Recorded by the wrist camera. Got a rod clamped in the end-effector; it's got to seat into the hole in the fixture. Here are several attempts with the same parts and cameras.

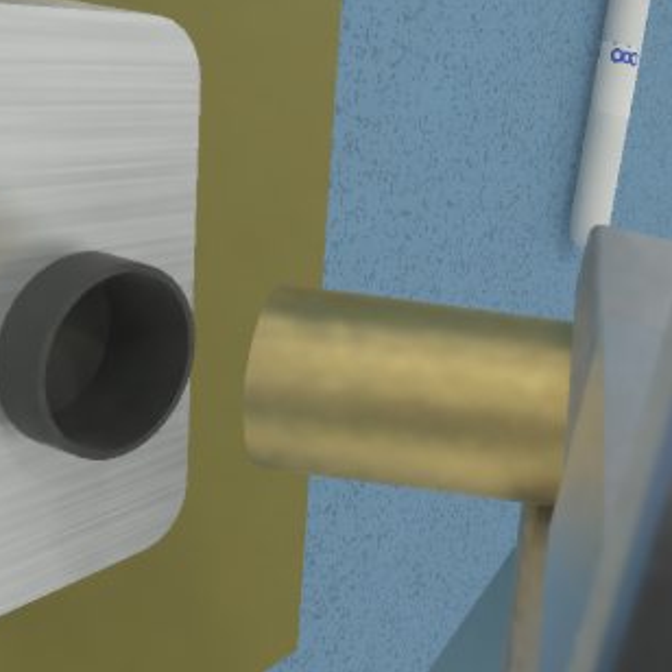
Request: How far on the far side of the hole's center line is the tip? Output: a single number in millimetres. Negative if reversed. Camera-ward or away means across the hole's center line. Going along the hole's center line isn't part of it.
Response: +2
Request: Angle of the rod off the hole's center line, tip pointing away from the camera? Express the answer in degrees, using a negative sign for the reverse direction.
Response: -20
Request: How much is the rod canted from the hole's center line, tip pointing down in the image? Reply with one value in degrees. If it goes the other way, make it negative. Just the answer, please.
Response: +10
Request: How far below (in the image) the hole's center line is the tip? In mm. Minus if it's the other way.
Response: -5

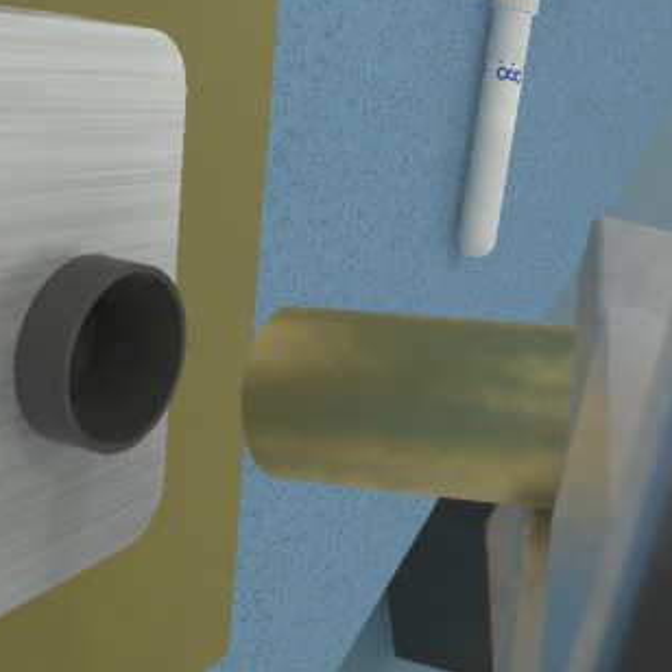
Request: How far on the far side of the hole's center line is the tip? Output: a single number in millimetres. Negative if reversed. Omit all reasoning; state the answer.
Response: +3
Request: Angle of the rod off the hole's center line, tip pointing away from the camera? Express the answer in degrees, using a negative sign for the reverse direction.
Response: +3
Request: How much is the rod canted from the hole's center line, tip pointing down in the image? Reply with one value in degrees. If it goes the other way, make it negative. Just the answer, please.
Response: +7
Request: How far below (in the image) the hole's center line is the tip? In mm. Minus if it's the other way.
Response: -1

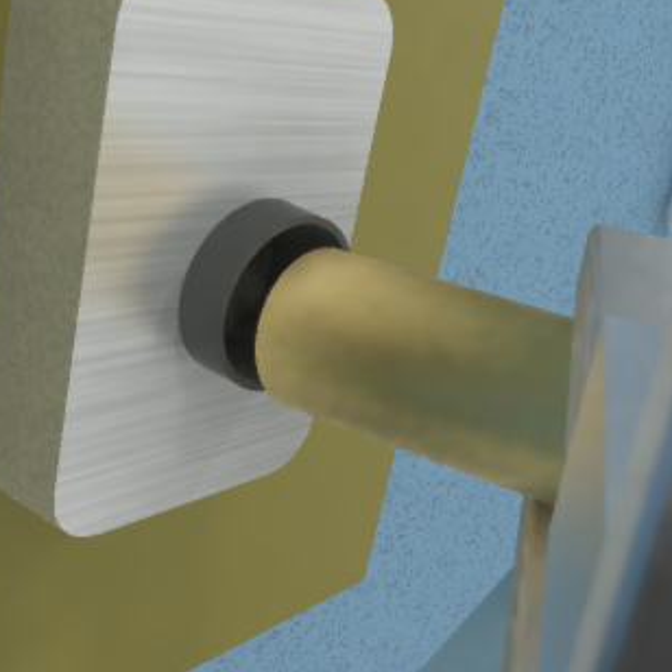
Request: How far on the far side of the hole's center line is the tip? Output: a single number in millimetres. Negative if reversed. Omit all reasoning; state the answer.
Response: +1
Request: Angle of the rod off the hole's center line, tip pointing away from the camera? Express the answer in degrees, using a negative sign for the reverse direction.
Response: +4
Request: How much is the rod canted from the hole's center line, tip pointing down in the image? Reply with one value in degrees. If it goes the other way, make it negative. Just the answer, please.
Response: +7
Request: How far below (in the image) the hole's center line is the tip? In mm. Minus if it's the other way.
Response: +1

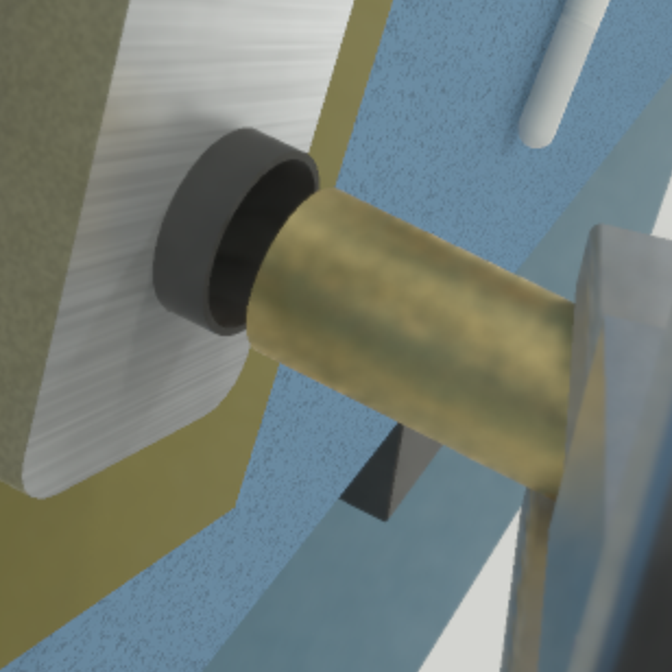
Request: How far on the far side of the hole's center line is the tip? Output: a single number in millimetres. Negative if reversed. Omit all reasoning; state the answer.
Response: -3
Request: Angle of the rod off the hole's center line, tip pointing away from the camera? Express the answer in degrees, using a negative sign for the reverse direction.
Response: 0
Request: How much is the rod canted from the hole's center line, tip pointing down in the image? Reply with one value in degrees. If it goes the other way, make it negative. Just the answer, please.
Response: -1
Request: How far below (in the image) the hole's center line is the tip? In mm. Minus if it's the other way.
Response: +1

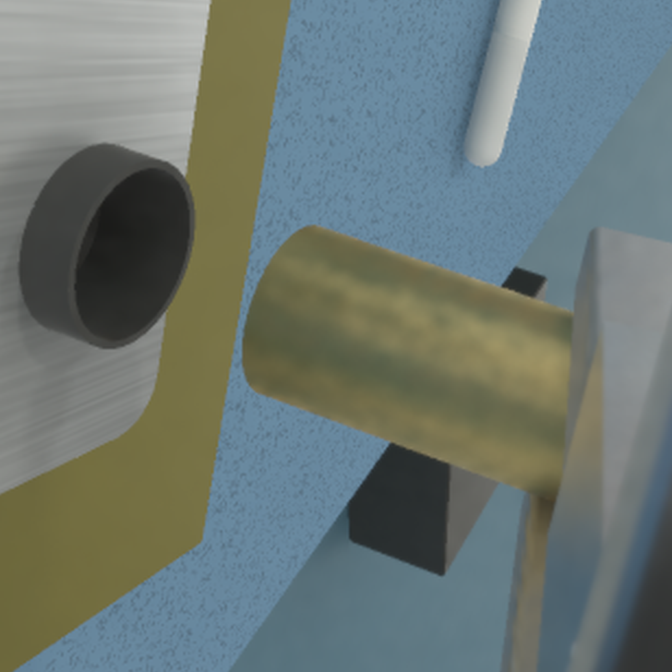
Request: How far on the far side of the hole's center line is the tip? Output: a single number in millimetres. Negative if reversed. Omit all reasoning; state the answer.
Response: 0
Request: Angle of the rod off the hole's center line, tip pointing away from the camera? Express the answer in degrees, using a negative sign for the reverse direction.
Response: 0
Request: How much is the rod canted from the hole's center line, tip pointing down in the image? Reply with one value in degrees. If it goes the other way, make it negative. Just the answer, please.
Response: 0
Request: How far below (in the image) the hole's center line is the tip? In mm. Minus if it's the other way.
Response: 0

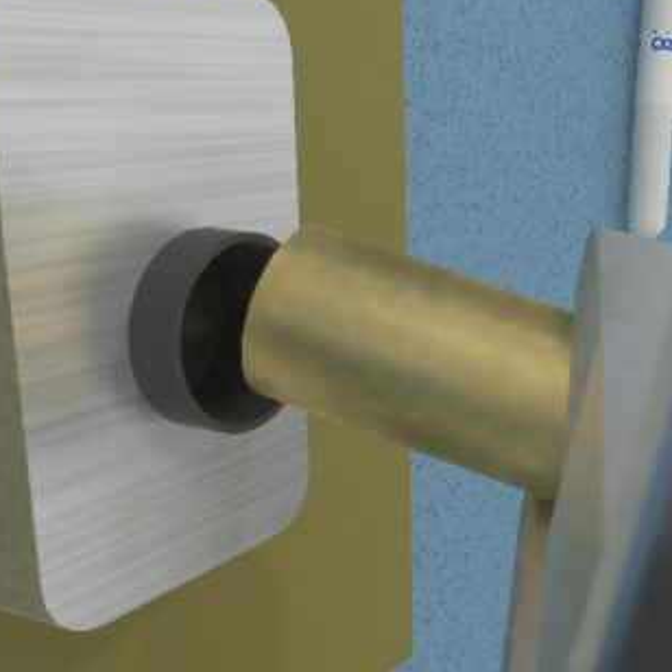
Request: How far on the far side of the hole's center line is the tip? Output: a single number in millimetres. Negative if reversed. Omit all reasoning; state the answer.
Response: +2
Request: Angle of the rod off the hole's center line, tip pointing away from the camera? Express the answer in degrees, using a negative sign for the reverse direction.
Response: -13
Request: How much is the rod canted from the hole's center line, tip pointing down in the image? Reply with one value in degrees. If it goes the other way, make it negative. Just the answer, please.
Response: -11
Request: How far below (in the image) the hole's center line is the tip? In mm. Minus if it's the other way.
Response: -4

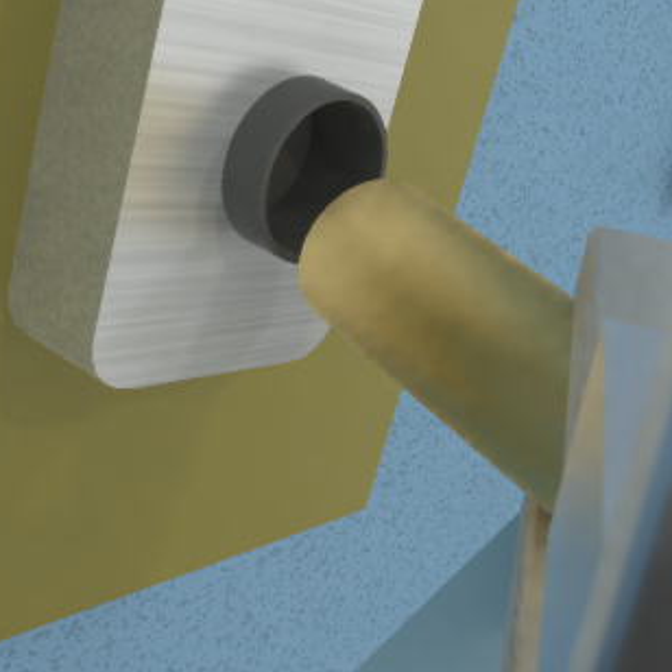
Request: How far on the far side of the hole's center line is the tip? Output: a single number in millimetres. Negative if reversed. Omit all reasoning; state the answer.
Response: +3
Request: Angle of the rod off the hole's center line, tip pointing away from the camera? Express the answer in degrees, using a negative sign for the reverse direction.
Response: +12
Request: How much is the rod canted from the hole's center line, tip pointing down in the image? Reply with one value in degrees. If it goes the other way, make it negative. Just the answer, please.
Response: -7
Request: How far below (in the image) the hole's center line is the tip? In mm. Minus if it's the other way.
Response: +8

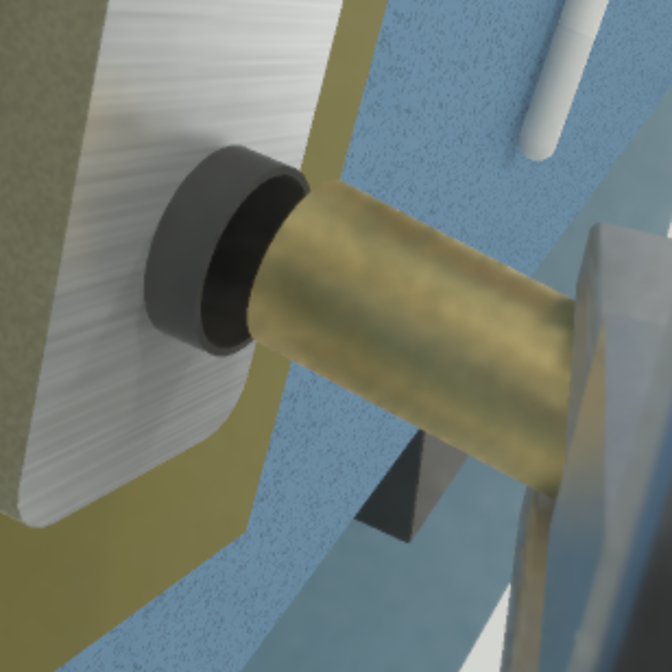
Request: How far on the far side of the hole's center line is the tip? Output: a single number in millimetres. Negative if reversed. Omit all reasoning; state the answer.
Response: -1
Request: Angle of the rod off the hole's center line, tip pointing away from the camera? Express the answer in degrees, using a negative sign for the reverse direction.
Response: -2
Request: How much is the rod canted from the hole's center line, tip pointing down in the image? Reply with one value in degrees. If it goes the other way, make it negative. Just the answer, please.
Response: -4
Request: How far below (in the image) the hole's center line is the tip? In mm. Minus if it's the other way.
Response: -3
